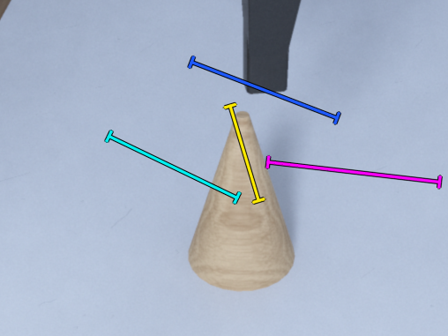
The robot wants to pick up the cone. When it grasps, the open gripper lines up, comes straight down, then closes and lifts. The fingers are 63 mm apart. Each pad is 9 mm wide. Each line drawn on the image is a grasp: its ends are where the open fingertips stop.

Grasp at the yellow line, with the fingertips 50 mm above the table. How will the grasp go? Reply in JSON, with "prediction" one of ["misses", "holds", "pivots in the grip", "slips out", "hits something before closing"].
{"prediction": "holds"}
